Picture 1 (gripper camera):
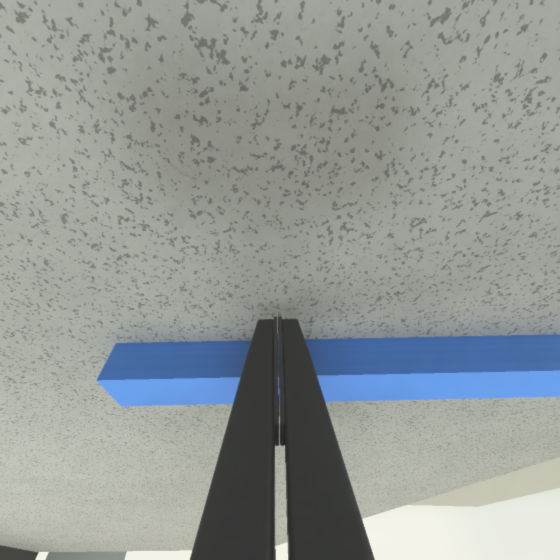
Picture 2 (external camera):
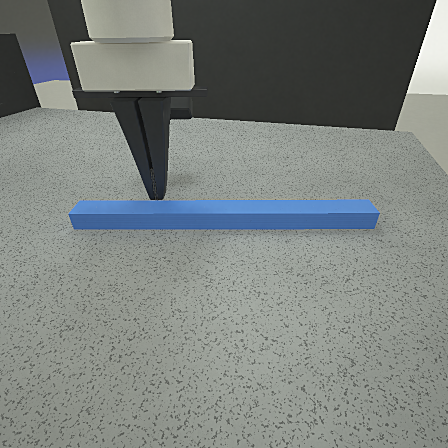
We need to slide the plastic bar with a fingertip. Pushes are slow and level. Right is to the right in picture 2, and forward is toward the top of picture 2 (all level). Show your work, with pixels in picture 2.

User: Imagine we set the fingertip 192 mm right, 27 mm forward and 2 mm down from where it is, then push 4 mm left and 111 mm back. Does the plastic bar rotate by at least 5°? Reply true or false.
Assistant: Center of mass: (223, 214)
Path: (334, 185) to (374, 248)
Looking along the push, its line passes 123 mm left of the center of mass.
Pushing on the left turns it clockwise.
Answer: true
